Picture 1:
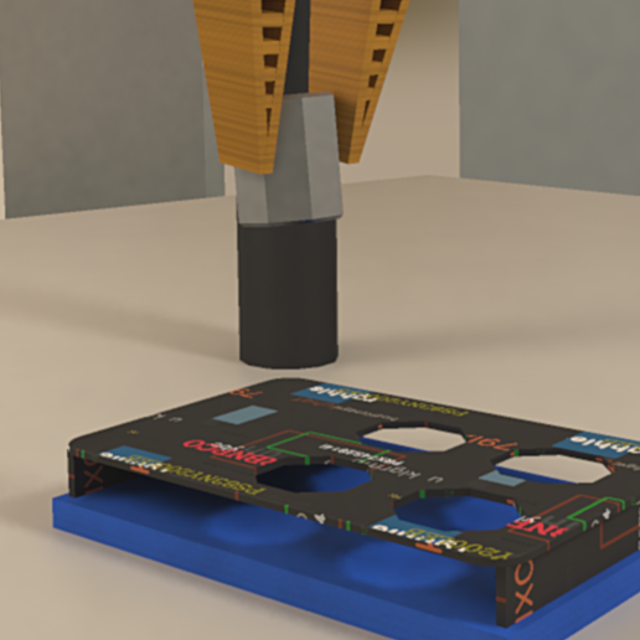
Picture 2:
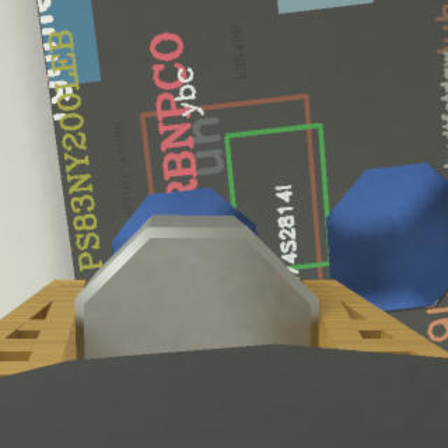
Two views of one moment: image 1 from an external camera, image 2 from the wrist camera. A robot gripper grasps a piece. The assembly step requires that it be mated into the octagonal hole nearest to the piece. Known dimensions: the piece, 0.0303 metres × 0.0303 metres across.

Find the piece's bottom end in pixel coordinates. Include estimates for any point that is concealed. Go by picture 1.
(292, 221)

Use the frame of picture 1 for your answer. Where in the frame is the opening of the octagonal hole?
(313, 473)

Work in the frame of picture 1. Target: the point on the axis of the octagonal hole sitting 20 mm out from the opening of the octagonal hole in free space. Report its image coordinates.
(312, 407)

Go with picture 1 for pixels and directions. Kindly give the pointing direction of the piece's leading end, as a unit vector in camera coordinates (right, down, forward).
[0.09, 0.99, 0.06]

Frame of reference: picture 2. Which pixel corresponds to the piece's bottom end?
(192, 309)

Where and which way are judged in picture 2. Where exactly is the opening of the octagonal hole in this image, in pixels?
(187, 263)

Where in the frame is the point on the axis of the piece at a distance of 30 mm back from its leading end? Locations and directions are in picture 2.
(195, 341)

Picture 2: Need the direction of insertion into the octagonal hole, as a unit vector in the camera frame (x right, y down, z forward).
[0.00, -0.24, 0.97]

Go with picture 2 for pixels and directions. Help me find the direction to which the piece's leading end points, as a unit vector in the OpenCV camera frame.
[0.01, -0.15, 0.99]

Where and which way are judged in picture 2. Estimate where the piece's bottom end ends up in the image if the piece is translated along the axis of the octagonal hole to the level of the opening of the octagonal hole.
(184, 237)

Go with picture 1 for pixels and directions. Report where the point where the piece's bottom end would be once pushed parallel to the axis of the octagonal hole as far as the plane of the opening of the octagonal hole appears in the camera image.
(296, 469)

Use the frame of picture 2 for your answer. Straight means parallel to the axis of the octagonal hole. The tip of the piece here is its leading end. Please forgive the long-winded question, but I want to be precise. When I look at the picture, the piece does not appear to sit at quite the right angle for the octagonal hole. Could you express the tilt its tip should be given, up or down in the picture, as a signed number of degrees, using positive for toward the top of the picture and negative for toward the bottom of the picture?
+5°

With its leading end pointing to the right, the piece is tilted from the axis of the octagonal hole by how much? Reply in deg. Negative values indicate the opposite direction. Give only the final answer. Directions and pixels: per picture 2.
0

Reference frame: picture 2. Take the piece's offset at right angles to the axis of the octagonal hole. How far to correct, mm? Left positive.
-1 mm

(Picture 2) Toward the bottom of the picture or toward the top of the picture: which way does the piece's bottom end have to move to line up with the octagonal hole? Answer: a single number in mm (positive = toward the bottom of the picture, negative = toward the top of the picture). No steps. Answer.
+6

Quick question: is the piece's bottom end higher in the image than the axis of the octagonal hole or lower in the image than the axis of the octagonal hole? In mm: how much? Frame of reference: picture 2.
higher, 6 mm

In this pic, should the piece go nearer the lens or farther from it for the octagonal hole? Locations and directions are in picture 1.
Nearer

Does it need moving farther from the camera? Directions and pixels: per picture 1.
No.
